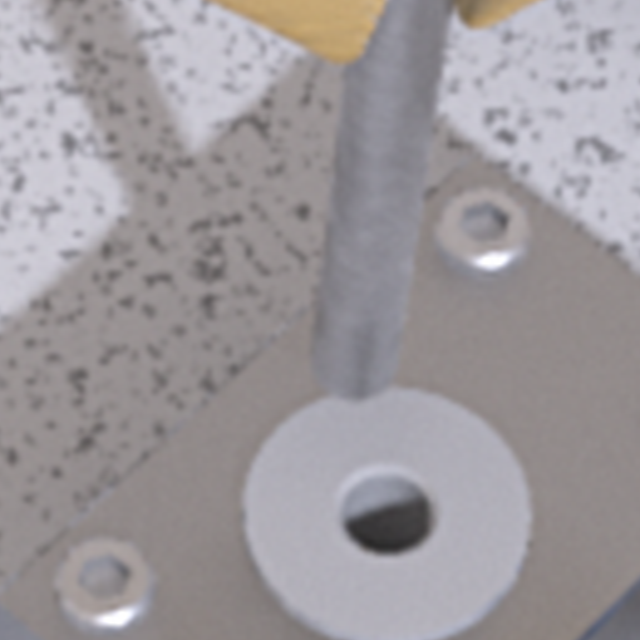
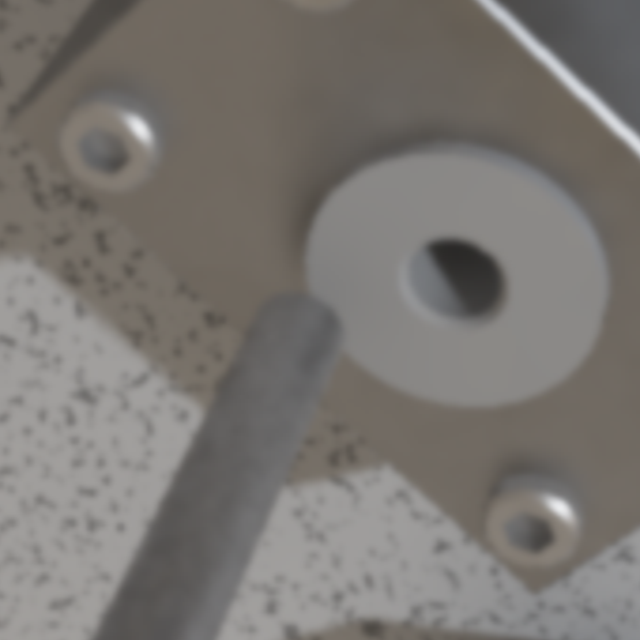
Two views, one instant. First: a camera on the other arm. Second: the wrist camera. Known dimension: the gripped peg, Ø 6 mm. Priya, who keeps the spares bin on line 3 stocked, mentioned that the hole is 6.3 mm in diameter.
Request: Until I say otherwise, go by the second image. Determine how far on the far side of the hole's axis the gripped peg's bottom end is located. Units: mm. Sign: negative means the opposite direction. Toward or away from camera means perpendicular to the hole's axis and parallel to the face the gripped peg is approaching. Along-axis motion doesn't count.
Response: 4.9

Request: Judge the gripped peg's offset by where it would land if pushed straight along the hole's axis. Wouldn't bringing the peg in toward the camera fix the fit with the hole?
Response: Yes

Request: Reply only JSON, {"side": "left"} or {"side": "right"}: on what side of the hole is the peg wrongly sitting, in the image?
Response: {"side": "left"}

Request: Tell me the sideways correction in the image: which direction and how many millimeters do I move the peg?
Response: Right, 8.1 mm

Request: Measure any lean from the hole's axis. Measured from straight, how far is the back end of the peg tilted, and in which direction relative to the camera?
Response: 2°, toward the camera

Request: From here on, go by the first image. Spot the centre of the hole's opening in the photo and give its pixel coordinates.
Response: [386, 510]

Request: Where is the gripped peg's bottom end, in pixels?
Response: [353, 366]

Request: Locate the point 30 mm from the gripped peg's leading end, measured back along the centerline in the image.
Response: [387, 114]

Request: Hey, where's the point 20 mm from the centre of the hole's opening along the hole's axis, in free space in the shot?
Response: [399, 358]

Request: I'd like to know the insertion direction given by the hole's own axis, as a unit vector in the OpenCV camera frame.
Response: [0.02, 0.48, 0.88]

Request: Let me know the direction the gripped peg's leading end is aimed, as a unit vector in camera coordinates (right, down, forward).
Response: [-0.01, 0.48, 0.88]

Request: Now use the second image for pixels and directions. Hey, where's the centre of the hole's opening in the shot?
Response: [453, 283]

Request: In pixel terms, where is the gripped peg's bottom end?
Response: [300, 327]

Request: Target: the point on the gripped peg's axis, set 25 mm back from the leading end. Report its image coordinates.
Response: [181, 582]

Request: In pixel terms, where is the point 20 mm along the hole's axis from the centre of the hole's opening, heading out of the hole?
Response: [384, 485]

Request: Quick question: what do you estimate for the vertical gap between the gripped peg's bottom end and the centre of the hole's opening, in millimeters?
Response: 3.8 mm

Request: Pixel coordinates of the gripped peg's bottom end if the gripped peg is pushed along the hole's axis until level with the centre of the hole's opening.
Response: [315, 294]

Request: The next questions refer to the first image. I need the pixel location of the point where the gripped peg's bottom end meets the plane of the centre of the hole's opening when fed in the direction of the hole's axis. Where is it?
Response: [351, 394]
